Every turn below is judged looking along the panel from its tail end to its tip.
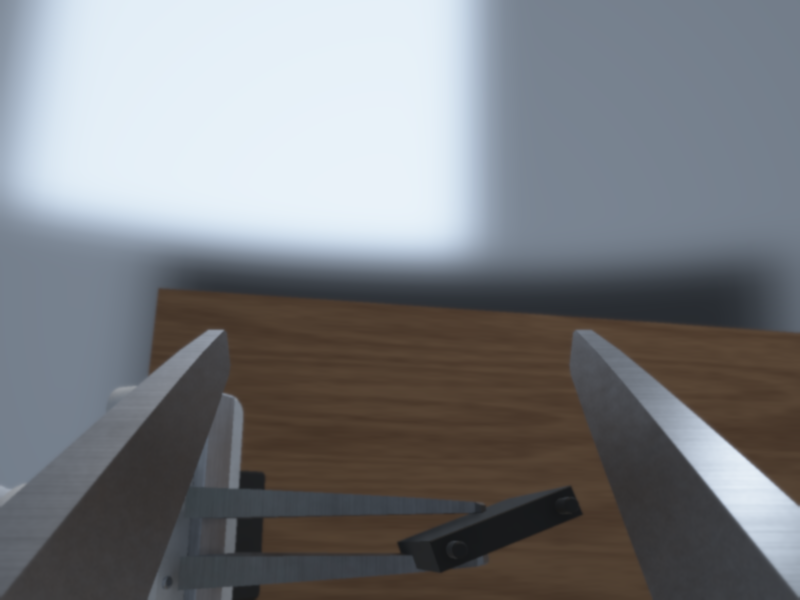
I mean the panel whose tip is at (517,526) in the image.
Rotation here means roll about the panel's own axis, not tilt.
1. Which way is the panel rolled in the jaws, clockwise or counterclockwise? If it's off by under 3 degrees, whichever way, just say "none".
Clockwise
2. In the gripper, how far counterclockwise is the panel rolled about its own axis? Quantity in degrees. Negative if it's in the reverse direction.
-19
